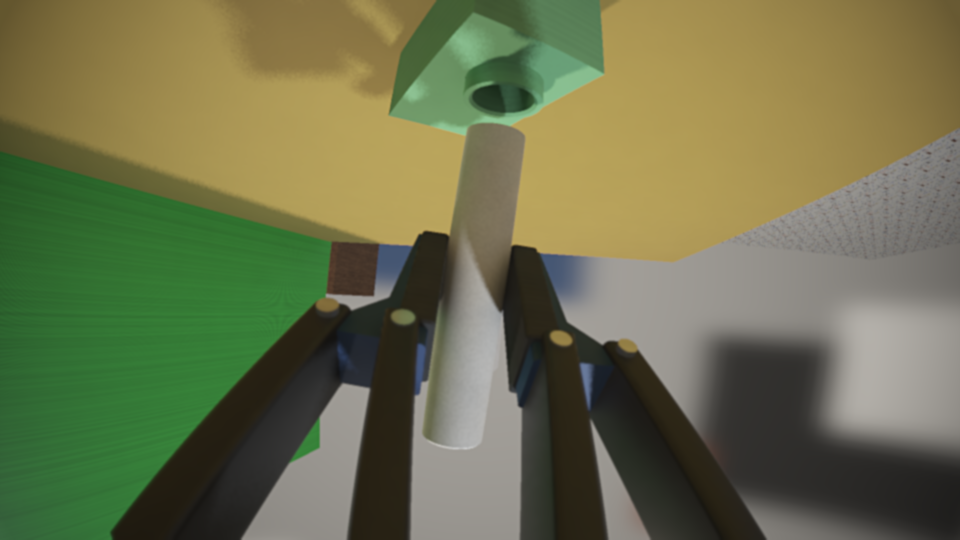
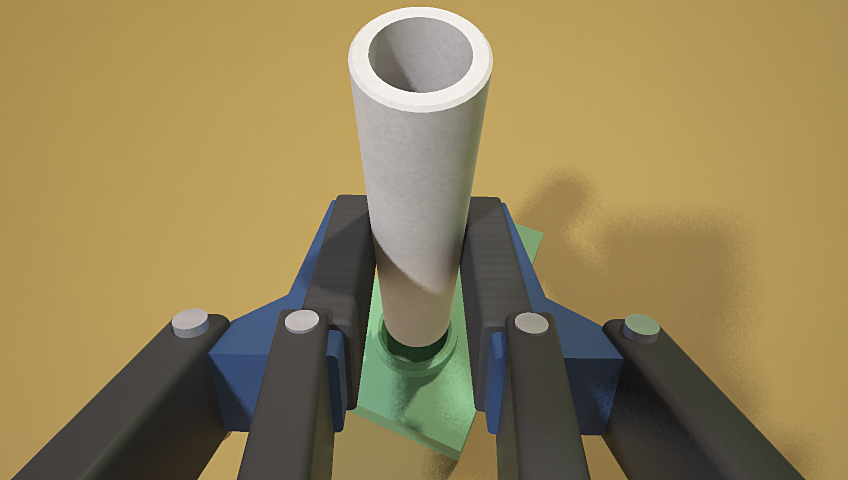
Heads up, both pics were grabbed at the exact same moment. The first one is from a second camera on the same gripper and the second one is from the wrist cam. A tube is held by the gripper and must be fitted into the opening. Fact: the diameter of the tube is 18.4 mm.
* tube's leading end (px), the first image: (496, 135)
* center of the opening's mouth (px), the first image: (503, 101)
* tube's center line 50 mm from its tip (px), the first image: (472, 297)
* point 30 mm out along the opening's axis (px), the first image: (495, 190)
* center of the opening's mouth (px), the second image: (414, 328)
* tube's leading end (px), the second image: (417, 314)
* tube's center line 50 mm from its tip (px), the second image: (418, 224)
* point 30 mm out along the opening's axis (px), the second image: (408, 291)
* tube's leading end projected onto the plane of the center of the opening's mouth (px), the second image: (419, 328)
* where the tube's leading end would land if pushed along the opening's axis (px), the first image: (498, 101)
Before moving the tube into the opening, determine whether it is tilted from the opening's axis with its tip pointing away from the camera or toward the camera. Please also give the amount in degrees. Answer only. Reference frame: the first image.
toward, 1.2°
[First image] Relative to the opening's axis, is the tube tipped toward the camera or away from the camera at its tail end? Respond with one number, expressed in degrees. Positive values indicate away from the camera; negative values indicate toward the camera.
+1.2
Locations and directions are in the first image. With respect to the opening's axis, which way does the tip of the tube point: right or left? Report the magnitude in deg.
right, 3.3°
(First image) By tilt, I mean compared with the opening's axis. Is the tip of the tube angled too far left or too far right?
Too far right
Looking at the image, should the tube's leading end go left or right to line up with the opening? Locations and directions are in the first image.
right
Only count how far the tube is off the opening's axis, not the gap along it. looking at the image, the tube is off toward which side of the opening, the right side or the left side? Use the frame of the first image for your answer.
the left side
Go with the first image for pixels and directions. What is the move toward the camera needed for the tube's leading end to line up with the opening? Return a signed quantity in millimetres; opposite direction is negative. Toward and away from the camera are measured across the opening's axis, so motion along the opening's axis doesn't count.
-0.1
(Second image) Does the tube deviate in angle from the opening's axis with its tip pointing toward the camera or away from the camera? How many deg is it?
toward, 1.0°
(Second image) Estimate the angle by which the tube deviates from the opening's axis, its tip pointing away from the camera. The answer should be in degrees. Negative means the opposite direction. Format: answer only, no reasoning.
-1.0
